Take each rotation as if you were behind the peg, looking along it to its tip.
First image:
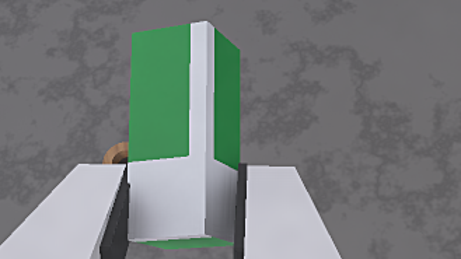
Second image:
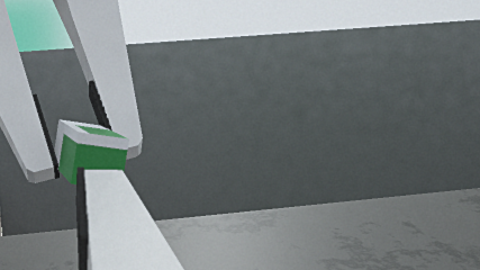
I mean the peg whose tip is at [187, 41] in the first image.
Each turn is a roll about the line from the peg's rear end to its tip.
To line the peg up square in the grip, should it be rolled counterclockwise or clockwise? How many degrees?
22° clockwise
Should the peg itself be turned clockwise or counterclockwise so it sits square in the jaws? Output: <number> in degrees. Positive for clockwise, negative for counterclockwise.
22
